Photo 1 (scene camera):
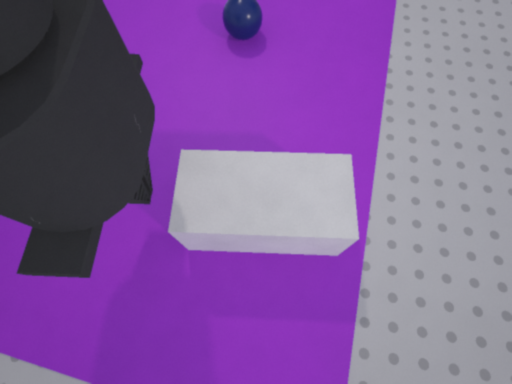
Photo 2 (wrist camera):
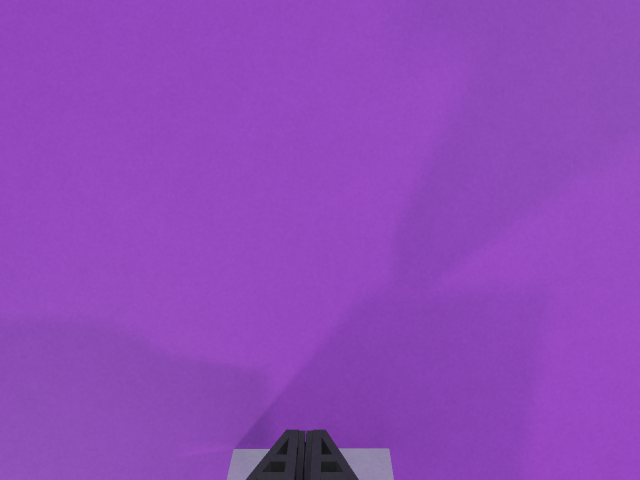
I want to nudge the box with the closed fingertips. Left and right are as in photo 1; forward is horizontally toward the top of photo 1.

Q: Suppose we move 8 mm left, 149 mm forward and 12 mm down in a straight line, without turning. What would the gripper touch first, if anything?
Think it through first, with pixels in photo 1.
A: Path of the gripper's tip: (139, 196) to (162, 25)
Height above the table: 29 mm to 17 mm
Nothing is in the way.
Answer: Nothing
